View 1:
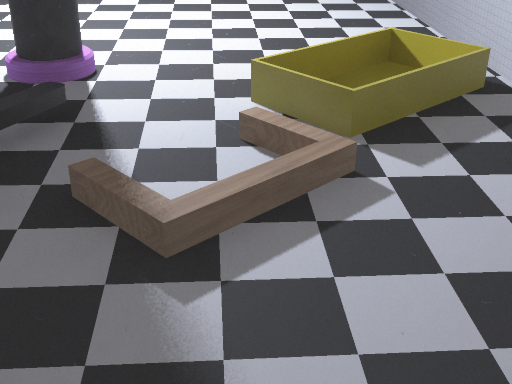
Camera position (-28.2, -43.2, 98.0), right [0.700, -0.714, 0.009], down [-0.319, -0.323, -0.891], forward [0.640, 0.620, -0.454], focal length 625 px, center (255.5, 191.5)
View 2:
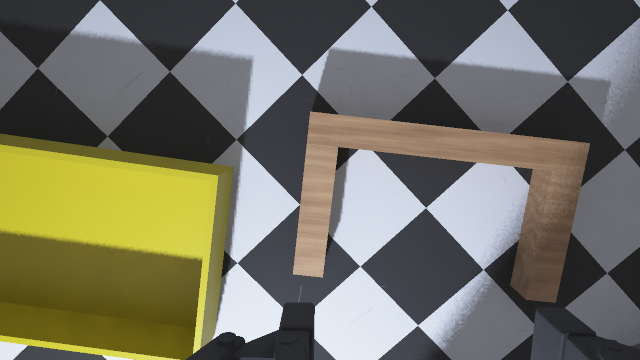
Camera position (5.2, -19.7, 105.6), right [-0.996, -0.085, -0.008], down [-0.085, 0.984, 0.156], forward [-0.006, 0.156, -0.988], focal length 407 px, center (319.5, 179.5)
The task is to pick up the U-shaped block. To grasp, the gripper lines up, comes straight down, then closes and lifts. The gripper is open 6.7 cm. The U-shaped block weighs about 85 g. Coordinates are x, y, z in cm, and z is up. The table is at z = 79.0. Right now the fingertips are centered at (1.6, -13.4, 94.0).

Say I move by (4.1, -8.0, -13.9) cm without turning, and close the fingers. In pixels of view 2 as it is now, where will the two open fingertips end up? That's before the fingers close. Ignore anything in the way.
(264, 87) and (373, 89)

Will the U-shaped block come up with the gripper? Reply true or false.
false

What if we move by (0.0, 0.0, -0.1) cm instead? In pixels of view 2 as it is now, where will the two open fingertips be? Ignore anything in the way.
(314, 329) and (530, 333)

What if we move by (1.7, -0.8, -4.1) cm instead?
(275, 255) and (440, 258)

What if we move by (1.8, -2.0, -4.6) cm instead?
(277, 224) and (439, 227)
